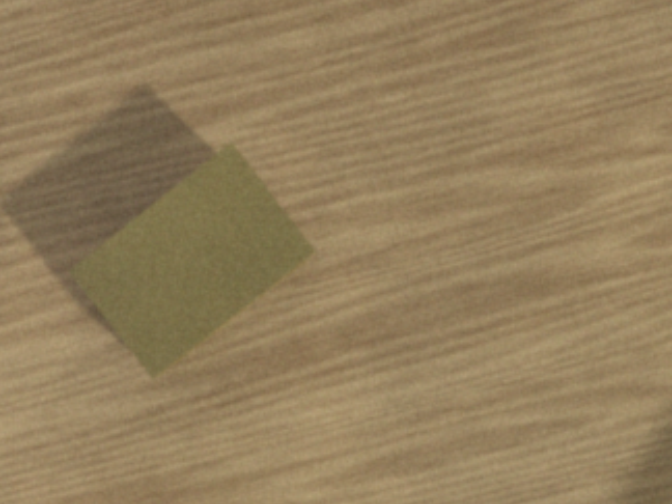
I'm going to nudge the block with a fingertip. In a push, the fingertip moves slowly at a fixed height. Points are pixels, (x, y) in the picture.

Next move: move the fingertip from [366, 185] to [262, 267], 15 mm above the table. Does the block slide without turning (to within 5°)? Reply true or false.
false
